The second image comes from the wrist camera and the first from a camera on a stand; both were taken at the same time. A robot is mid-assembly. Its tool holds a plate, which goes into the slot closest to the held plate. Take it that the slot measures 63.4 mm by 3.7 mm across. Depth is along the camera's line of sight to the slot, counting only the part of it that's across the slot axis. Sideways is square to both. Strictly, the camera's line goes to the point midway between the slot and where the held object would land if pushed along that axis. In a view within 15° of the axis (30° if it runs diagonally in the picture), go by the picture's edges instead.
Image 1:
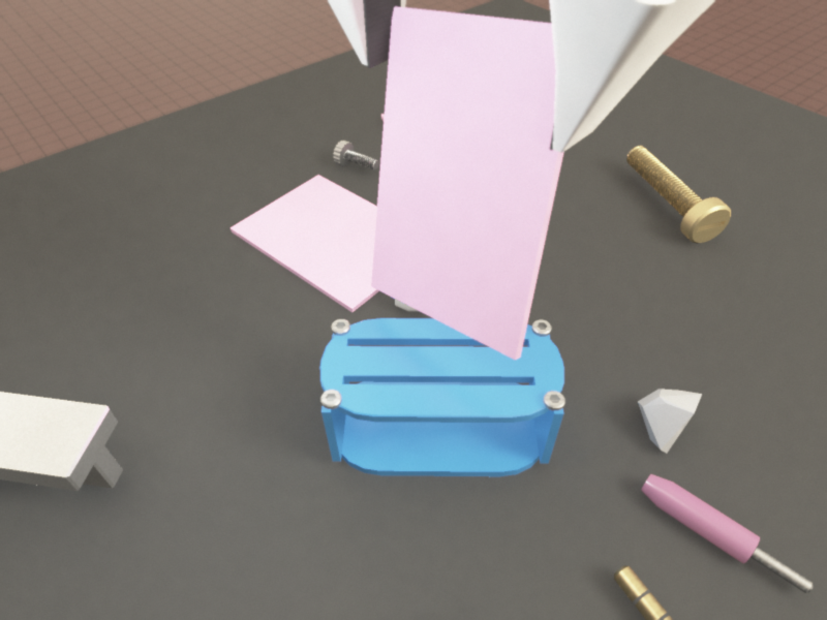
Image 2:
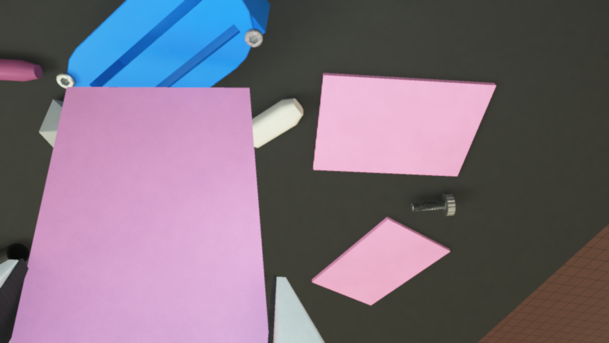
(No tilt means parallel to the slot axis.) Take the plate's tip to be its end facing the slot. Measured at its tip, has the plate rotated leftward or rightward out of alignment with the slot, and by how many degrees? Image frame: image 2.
Leftward, 17°
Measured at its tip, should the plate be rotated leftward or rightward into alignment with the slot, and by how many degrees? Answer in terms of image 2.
Rightward, 17°
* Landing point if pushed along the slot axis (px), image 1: (438, 347)
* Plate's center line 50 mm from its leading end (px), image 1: (459, 166)
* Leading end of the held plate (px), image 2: (162, 89)
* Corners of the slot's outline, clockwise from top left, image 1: (347, 338), (528, 339), (529, 347), (346, 346)
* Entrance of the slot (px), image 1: (437, 342)
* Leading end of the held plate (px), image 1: (438, 319)
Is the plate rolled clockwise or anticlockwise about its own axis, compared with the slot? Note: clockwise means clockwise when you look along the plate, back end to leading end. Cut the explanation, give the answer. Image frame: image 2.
Clockwise
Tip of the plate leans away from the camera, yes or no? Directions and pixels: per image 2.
No
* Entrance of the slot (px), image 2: (177, 75)
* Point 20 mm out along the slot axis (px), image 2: (164, 101)
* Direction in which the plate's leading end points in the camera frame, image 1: [-0.10, 0.89, 0.44]
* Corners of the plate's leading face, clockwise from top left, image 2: (67, 86), (249, 87), (249, 92), (69, 91)
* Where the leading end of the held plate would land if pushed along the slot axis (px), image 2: (173, 70)
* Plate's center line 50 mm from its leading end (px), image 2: (154, 216)
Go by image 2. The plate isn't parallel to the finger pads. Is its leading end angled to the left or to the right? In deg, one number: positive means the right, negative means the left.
-9
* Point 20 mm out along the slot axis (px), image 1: (438, 303)
